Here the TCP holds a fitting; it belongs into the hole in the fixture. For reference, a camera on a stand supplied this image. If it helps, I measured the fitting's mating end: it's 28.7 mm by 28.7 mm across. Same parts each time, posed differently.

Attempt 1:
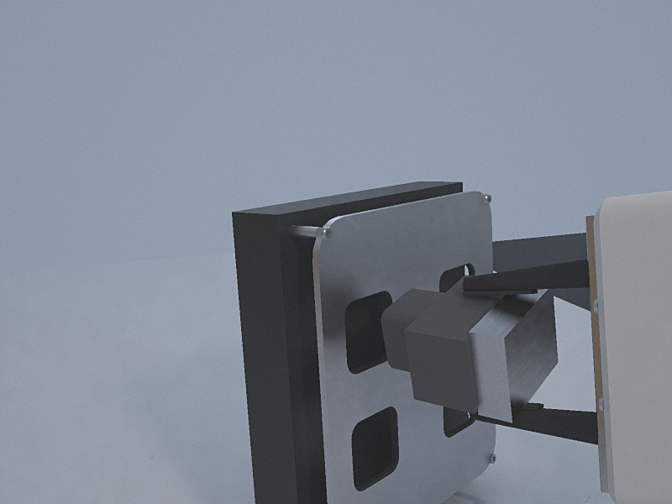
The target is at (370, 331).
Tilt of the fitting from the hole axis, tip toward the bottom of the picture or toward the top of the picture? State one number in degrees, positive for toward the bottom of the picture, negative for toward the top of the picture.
0

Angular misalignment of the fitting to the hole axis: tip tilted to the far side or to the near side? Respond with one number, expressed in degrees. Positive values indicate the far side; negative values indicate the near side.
-5
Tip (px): (400, 327)
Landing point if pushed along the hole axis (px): (371, 322)

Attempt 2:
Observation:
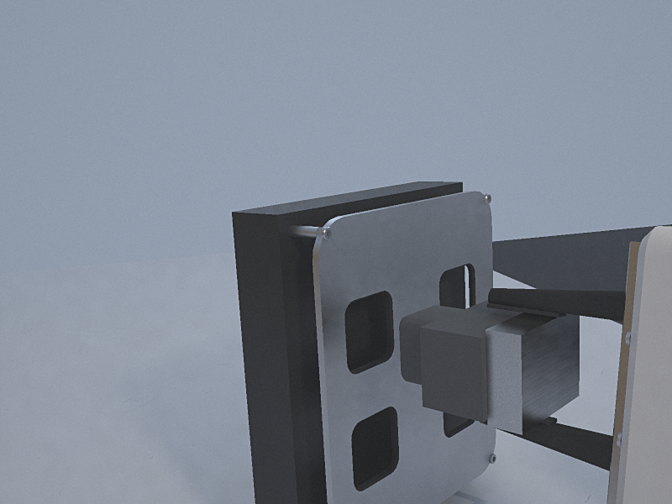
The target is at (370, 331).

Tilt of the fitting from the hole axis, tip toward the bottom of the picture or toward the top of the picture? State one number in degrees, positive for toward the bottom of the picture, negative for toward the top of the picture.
0

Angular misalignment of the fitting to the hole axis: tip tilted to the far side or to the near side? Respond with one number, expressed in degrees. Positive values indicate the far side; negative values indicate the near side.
0
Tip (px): (419, 342)
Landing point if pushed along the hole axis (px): (368, 332)

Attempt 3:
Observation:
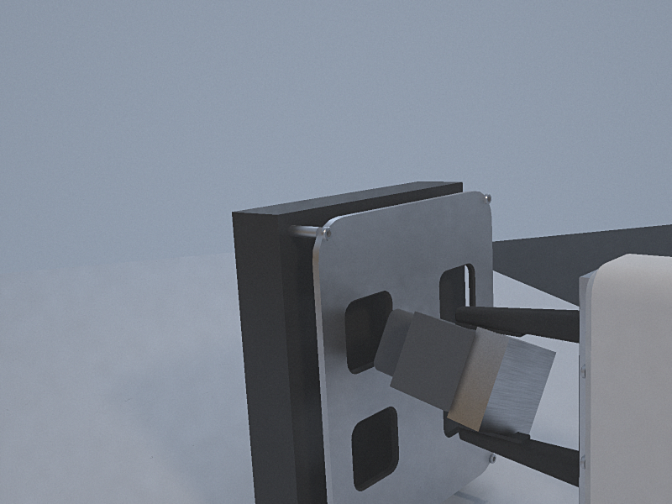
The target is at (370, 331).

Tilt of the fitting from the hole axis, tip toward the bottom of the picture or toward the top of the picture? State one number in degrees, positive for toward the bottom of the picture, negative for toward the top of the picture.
-9

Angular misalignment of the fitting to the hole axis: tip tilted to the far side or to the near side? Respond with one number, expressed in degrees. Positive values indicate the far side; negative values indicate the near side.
-3
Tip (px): (398, 341)
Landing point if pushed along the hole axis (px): (375, 337)

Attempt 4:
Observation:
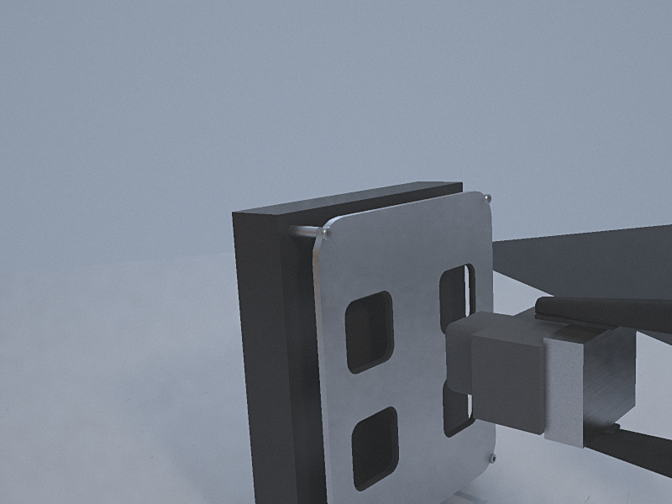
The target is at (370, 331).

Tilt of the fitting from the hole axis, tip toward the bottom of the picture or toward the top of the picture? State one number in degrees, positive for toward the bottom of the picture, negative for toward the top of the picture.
0

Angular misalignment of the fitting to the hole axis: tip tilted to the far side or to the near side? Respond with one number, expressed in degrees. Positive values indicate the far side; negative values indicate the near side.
0
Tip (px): (464, 349)
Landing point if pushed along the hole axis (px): (370, 331)

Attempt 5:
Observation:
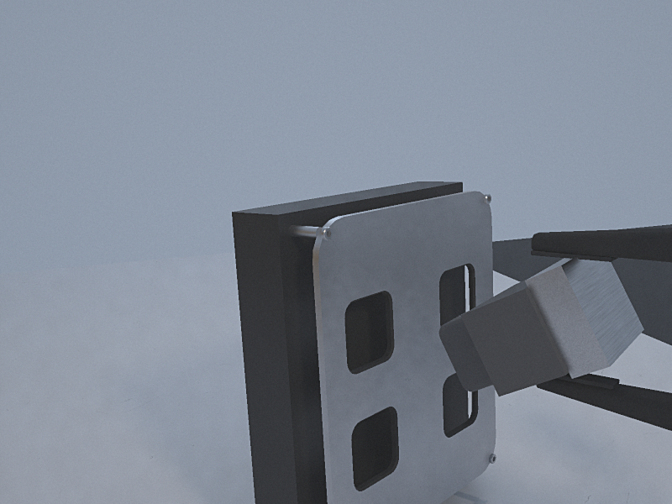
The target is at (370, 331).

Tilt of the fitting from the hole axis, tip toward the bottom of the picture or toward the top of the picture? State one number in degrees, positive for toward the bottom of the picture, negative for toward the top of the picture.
27
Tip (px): (465, 351)
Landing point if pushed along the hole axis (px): (365, 332)

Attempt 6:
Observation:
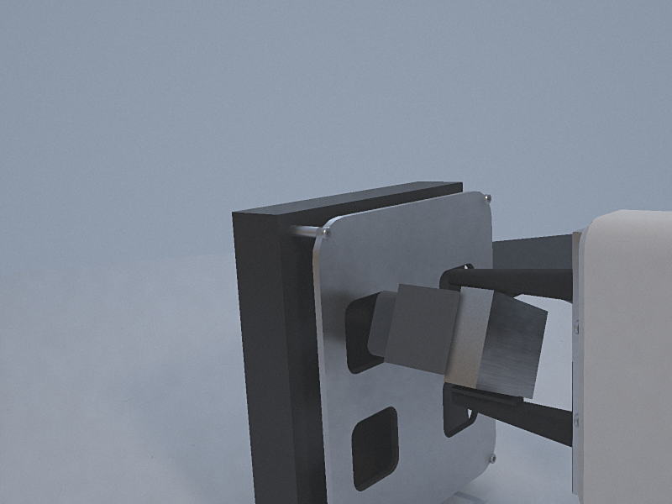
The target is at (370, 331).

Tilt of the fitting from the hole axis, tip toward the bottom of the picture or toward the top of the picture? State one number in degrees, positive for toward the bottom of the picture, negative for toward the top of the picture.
0

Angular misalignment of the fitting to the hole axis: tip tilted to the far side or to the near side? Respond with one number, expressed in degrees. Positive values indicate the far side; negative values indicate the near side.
0
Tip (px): (390, 325)
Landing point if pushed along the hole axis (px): (370, 322)

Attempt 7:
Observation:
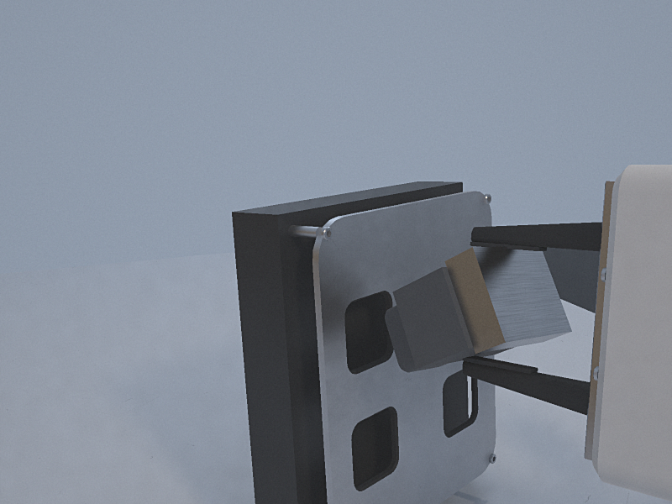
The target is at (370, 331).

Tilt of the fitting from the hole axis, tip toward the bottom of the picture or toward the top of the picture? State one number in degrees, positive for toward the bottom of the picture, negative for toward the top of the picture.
25

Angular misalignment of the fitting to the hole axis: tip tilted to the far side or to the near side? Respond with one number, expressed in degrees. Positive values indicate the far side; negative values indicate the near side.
10
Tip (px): (412, 339)
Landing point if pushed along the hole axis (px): (373, 331)

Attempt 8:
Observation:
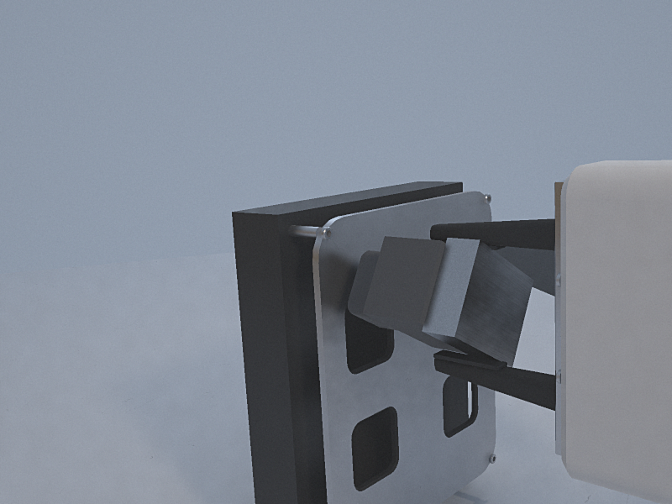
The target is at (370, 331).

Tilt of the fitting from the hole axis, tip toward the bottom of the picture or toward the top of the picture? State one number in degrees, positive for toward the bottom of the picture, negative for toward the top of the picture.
0

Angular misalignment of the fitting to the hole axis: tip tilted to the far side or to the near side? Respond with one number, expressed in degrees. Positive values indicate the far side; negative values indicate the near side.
0
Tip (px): (372, 289)
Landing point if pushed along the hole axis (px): (357, 287)
